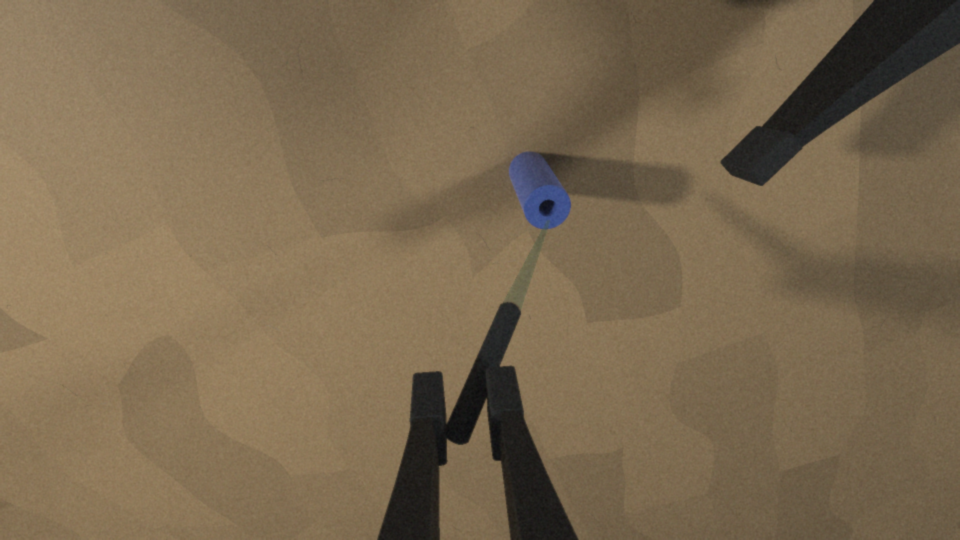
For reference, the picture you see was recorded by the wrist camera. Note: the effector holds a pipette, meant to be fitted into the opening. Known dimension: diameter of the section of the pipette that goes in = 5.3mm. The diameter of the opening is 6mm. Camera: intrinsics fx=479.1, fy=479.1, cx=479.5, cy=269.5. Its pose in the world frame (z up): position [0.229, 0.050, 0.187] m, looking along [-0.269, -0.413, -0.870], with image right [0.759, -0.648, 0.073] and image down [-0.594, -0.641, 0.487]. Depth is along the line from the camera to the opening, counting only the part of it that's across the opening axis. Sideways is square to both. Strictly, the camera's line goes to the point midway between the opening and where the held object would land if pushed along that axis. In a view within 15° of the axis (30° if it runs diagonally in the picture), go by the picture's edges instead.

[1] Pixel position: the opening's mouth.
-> (547, 208)

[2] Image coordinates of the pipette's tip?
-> (548, 221)

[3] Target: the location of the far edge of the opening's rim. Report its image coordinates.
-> (551, 215)

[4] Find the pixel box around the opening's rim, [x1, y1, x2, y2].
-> [538, 199, 556, 216]

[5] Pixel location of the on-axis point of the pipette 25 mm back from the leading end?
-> (522, 280)

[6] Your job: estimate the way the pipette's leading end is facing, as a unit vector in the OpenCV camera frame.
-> [0.37, -0.74, 0.56]

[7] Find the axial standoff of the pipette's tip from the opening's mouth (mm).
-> 8.8

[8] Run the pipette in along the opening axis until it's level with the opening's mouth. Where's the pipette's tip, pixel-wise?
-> (543, 210)

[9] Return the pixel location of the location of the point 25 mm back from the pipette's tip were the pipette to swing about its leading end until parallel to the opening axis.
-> (566, 257)

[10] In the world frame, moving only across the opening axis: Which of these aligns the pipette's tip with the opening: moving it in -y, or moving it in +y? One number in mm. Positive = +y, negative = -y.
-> -0.4

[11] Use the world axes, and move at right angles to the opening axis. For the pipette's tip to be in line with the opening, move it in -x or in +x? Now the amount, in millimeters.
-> 1.6 mm +x

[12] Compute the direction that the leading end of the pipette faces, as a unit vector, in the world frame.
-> [0.57, 0.00, -0.82]

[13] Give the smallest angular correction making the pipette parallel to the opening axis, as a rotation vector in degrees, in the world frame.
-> [0, 35, 0]

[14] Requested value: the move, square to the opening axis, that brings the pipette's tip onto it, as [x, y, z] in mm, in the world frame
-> [1.6, -0.4, 0.0]

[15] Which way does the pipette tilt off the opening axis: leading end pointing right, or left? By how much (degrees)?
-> 33.8° right

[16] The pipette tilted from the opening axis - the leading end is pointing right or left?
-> right

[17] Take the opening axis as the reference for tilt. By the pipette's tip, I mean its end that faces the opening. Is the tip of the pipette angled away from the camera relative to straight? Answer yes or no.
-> no

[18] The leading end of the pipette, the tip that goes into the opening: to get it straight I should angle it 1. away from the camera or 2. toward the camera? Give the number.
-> 1
